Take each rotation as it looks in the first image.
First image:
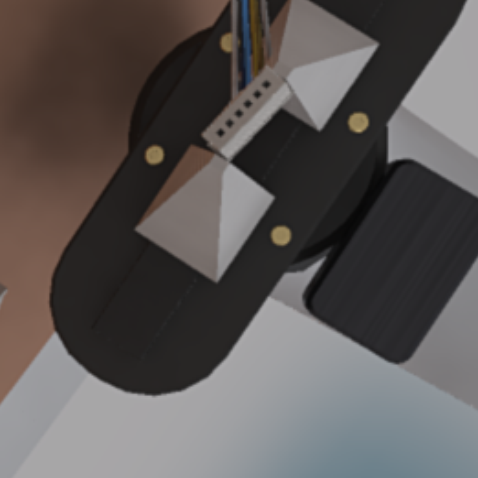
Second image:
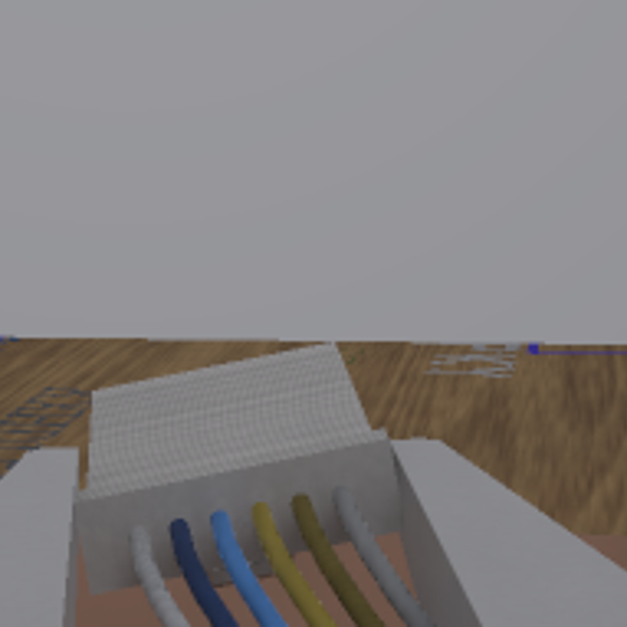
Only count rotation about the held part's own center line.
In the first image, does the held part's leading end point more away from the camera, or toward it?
toward

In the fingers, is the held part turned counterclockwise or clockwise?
clockwise

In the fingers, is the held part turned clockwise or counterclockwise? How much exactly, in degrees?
10° clockwise
